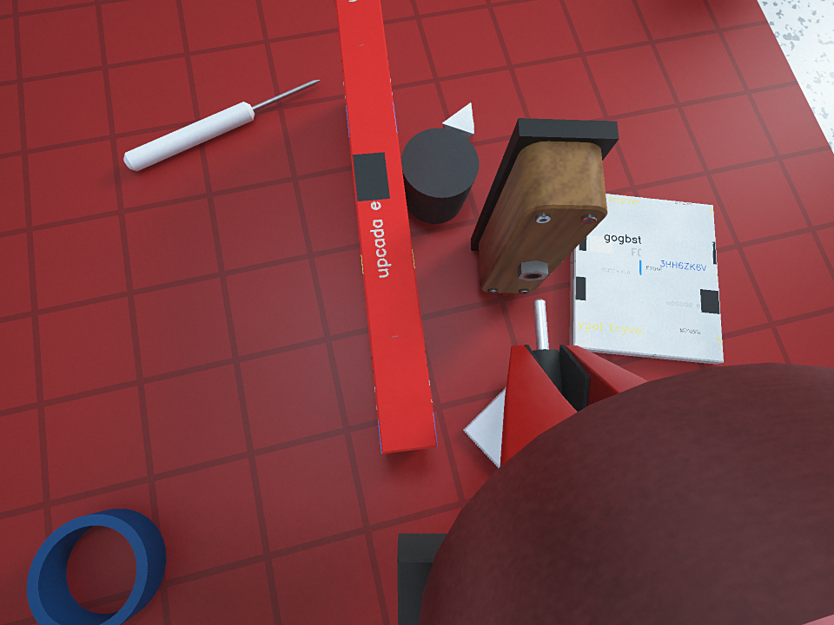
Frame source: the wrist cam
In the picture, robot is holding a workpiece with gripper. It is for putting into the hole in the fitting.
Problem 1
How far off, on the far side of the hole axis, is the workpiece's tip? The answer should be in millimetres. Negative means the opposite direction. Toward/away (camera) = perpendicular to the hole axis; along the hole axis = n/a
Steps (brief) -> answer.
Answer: Tip at (538, 300), hole at (532, 276)
Gap along the axis ≈ 10.2 mm
Pushed straight in, it lands at (537, 271)
Its miss has a component of 3.9 px nearer to the camera
Scale that way ≈ 0.89 px/mm
Offset = 3.9 / 0.89 = 4.4 mm
So: -4.4
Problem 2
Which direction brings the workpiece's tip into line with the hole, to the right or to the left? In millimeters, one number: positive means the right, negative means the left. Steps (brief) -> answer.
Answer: Tip at (538, 300), hole at (532, 276)
Gap along the axis ≈ 10.2 mm
Pushed straight in, it lands at (537, 271)
Its miss has a component of 4.4 px to the right
Scale that way ≈ 2.92 px/mm
Offset = 4.4 / 2.92 = 1.5 mm
So: -1.5
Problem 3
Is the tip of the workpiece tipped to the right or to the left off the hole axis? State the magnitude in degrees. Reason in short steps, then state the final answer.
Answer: Tip at (538, 300)
20 mm back along its center line: (543, 357)
If it were straight, that would be at (542, 357)
The difference has a component of 0.9 px to the right
At about 3.09 px/mm, that's 0.9 / 3.09 = 0.3 mm
Its back end leans asin(0.3 / 20) = 1° that way, so its tip points to the left
So: Left, 1°
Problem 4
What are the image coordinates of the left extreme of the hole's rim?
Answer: (526, 276)
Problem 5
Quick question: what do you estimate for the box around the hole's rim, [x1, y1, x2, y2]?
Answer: [526, 274, 539, 278]
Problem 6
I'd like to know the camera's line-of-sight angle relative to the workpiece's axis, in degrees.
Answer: 75°
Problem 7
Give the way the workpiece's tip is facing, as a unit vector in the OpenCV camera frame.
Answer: [-0.01, -0.97, 0.25]
